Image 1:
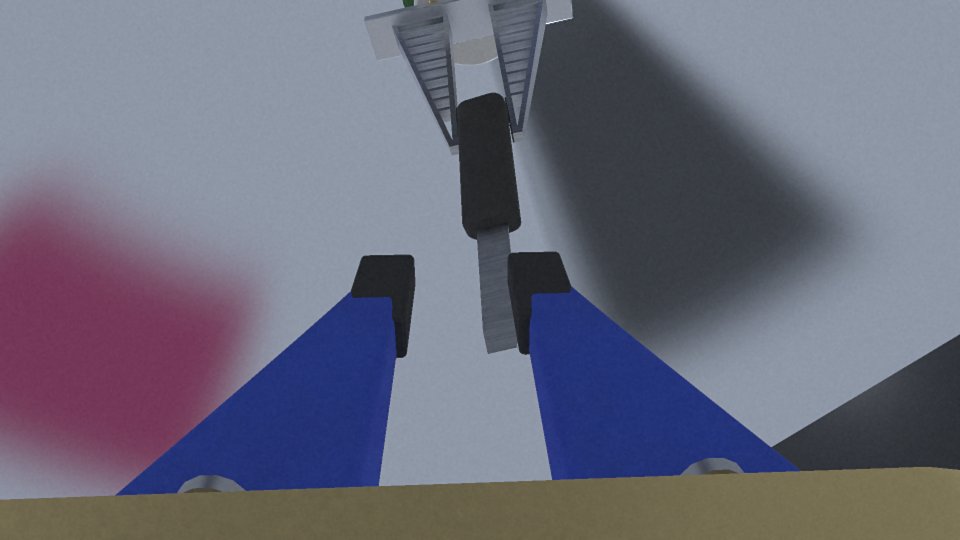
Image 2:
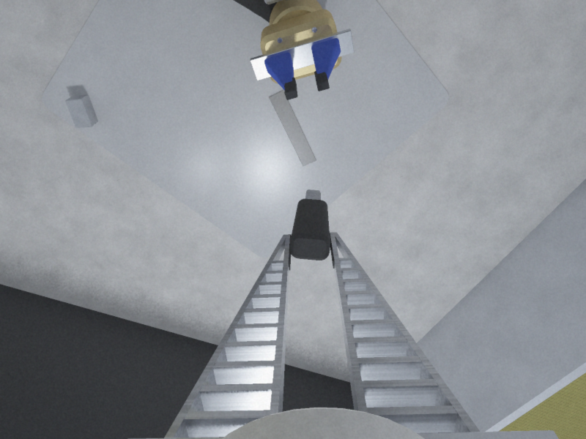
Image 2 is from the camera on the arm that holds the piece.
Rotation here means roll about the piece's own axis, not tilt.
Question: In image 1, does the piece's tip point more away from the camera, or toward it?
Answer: toward
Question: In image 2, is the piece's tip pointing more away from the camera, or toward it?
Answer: away
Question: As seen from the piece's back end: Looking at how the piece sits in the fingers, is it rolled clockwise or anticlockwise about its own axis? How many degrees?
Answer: 7° clockwise
